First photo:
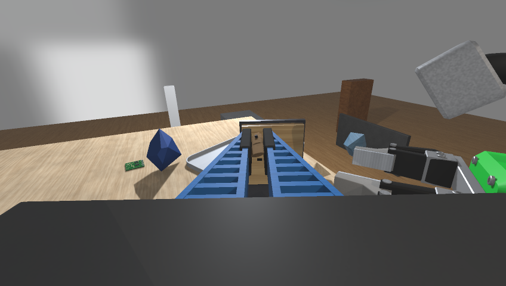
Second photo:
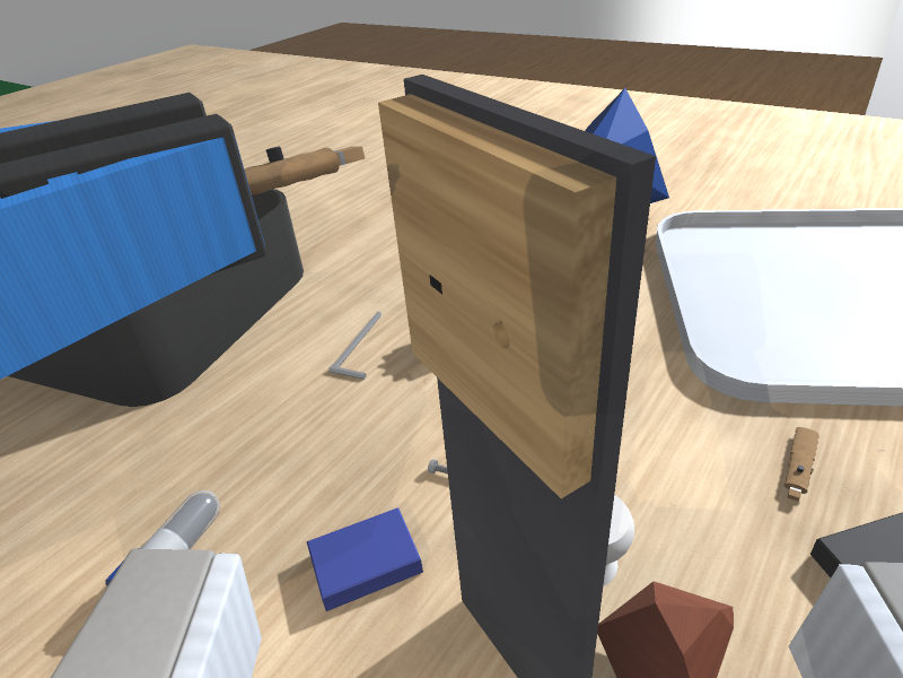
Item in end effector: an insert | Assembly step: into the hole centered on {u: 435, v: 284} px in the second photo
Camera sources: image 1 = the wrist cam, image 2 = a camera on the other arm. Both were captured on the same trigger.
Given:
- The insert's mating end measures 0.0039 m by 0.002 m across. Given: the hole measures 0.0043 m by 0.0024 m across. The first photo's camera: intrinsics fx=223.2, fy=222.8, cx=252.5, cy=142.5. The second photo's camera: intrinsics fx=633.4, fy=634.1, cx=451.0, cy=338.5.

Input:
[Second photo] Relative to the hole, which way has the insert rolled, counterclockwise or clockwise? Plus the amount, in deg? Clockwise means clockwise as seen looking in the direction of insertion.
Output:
counterclockwise, 15°
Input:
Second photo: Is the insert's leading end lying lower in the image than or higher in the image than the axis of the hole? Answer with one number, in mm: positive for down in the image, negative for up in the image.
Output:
-25.7
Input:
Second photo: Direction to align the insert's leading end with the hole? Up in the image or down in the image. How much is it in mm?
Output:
down, 25.7 mm
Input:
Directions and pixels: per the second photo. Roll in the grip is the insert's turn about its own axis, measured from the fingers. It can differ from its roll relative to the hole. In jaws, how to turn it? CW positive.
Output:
+15°
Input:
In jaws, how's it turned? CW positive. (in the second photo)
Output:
-15°
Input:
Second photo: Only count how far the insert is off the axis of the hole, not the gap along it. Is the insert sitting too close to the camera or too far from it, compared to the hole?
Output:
Too close
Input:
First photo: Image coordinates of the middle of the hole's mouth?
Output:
(259, 159)
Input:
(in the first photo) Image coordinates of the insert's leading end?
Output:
(257, 133)
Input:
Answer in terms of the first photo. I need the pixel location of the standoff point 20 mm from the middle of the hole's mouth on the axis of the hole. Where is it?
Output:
(260, 170)
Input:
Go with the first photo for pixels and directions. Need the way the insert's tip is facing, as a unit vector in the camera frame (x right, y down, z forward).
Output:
[0.01, -0.37, 0.93]
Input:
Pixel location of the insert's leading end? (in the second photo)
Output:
(359, 152)
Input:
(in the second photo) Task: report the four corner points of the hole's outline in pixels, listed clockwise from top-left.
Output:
(429, 274), (441, 283), (442, 294), (430, 285)
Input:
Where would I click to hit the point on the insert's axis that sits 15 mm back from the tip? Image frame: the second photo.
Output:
(269, 176)
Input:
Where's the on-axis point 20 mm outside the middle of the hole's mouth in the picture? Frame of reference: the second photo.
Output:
(341, 321)
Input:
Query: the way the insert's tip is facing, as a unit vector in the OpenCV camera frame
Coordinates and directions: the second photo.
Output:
[0.84, -0.36, 0.40]
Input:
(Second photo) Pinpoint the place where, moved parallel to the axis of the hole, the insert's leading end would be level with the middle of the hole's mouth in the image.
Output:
(415, 136)
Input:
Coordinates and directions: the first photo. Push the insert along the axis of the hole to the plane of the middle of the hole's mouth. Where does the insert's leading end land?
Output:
(257, 129)
